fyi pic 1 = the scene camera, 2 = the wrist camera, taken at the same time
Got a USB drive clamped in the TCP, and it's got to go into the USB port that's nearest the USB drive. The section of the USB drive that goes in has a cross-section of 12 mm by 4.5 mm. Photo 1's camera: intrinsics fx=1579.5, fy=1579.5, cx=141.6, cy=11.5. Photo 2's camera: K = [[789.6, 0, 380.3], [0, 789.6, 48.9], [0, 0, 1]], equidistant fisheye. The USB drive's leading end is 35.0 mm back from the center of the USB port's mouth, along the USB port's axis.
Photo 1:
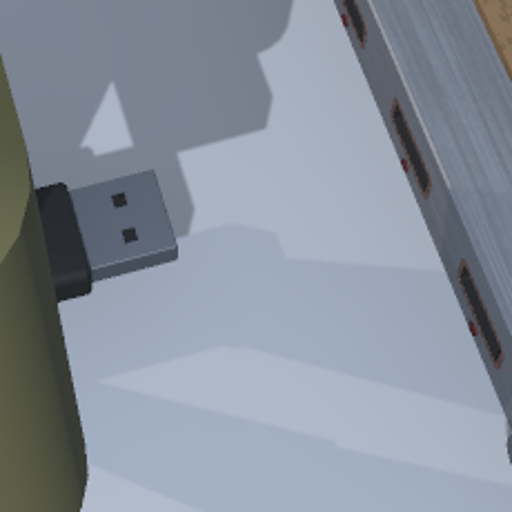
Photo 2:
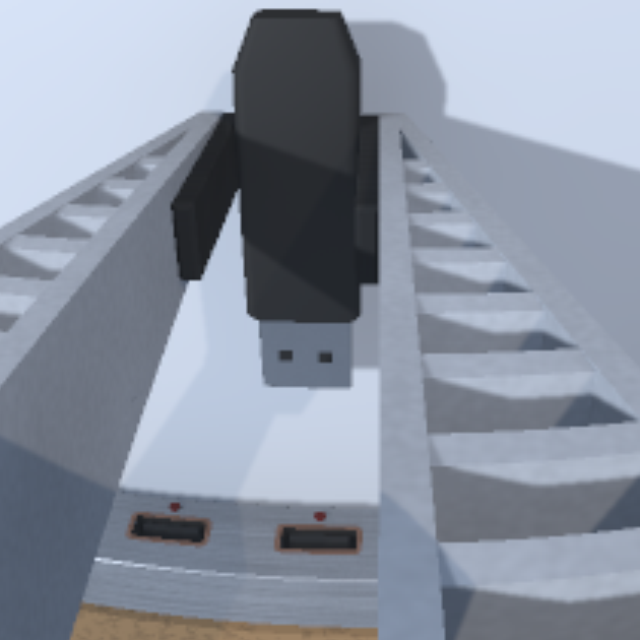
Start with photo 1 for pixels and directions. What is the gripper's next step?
It's lined up and straight, so push it straight in.
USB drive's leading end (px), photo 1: (165, 214)
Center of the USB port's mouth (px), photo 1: (410, 148)
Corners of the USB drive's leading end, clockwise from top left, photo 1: (153, 168), (178, 247), (178, 260), (154, 182)
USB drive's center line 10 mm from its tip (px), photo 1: (94, 232)
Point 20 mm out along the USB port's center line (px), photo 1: (272, 185)
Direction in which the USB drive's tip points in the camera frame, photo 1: [0.96, -0.23, 0.13]
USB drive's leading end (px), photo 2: (308, 378)
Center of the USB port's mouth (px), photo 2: (318, 539)
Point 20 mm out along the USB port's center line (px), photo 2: (312, 455)
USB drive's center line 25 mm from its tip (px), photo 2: (301, 221)
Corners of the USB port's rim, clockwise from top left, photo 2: (282, 527), (356, 529), (356, 551), (279, 548)
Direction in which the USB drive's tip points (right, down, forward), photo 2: [-0.01, 0.97, 0.25]
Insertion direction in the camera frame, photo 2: [0.00, 0.97, 0.24]
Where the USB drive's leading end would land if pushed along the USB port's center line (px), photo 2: (318, 539)
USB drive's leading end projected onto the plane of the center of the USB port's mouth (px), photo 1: (410, 148)
